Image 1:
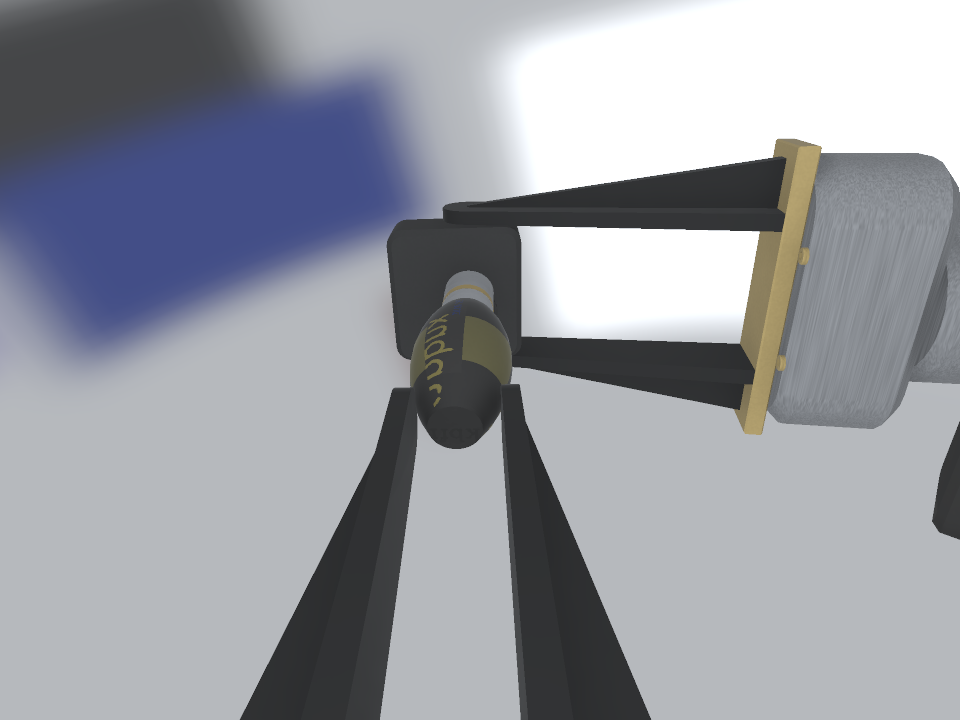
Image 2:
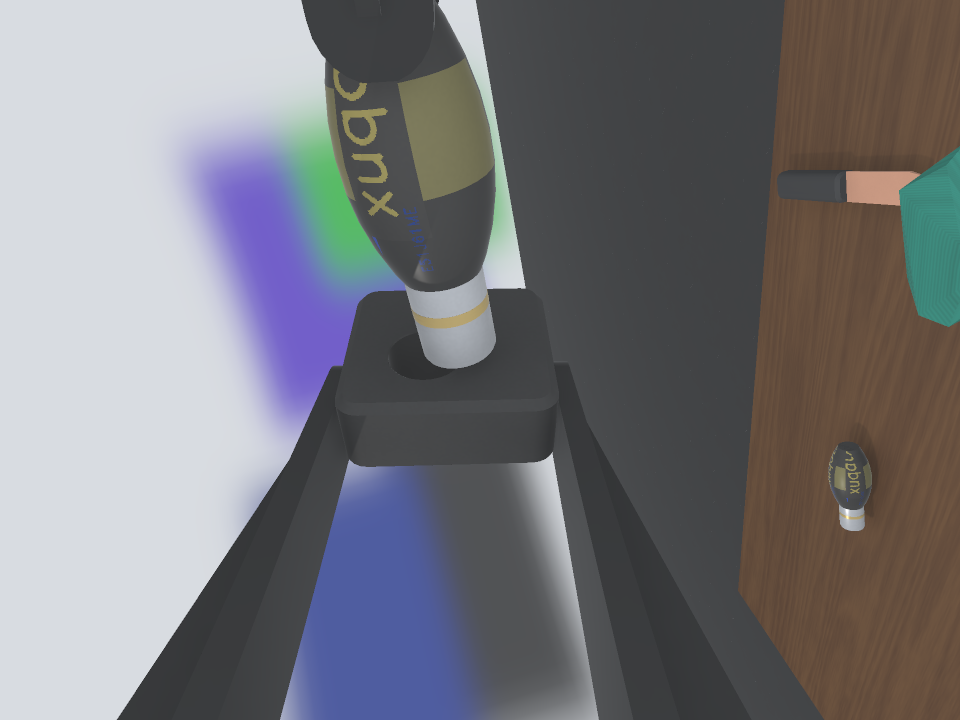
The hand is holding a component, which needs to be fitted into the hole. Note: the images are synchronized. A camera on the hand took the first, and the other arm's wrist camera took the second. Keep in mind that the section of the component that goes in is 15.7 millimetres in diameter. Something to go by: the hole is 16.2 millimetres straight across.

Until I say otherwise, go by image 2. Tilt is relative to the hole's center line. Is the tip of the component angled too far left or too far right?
Too far right
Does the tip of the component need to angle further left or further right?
Further left
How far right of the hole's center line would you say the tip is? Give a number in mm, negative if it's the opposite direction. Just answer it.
7.4
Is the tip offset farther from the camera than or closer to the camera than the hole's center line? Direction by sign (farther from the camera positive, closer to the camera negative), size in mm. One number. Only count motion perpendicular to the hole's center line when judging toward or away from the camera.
0.1
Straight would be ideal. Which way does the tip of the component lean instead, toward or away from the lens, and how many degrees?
Toward the lens, 3°
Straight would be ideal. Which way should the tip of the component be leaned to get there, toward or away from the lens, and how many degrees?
Away from the lens, 3°
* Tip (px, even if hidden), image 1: (469, 291)
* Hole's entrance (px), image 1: (472, 311)
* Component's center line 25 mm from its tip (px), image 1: (465, 332)
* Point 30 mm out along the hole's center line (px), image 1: (471, 349)
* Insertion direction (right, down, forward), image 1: [-0.02, -0.42, 0.91]
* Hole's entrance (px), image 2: (426, 353)
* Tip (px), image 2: (460, 346)
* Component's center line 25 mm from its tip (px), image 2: (435, 241)
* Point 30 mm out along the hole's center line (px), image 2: (414, 226)
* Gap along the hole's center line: 1.3 mm
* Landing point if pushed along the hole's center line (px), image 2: (460, 351)
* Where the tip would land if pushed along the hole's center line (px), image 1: (469, 290)
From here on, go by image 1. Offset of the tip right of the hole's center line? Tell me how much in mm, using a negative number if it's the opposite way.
-1.0
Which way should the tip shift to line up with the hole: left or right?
Right
